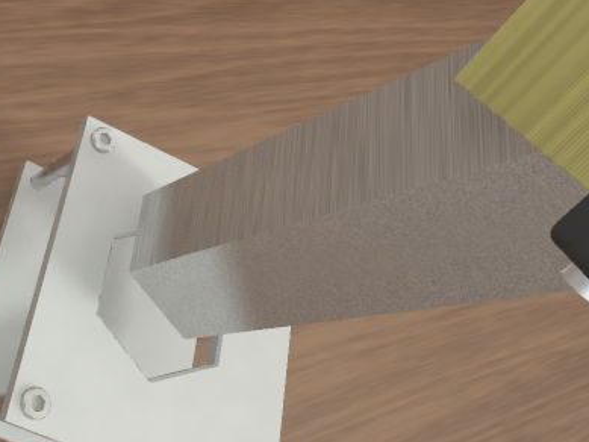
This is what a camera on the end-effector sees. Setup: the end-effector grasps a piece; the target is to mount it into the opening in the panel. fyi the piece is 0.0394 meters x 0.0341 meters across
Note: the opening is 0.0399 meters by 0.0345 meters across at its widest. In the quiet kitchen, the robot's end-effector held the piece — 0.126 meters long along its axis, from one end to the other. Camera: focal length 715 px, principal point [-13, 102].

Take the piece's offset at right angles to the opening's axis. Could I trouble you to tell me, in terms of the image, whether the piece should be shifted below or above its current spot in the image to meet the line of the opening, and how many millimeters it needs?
Below, 7.7 mm

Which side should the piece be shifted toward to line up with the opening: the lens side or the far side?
the lens side

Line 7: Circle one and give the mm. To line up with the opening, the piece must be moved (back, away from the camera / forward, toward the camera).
Forward, toward the camera, 2.8 mm

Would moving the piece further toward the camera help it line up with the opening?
Yes
